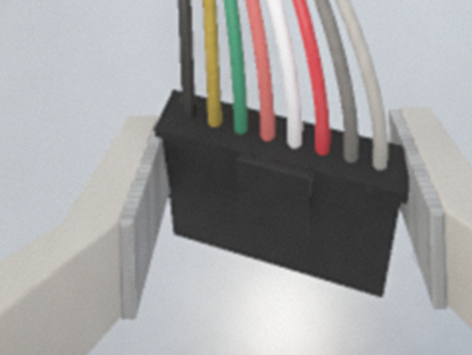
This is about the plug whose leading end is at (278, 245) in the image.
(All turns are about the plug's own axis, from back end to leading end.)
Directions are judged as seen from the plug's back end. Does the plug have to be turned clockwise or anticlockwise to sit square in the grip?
anticlockwise

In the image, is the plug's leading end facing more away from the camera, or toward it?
away

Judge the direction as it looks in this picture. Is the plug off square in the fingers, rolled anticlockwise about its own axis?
no

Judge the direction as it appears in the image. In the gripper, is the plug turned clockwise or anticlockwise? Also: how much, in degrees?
clockwise, 16 deg

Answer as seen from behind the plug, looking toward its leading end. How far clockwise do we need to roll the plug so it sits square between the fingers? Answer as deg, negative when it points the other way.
-16
